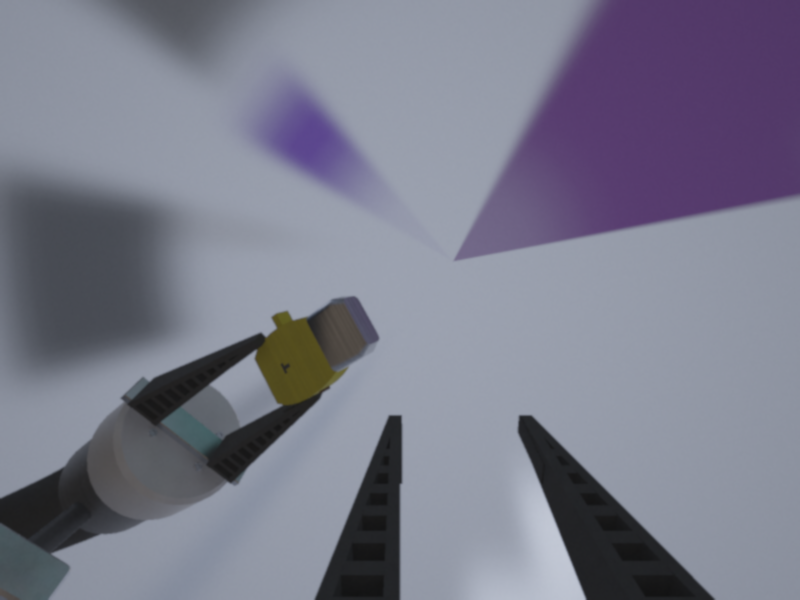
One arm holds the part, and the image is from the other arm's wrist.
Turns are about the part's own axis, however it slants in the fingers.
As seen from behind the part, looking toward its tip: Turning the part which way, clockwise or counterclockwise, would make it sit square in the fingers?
Clockwise
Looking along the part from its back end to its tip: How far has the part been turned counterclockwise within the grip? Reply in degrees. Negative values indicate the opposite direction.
+27
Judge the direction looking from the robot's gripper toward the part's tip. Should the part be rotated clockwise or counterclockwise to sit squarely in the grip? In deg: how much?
27° clockwise
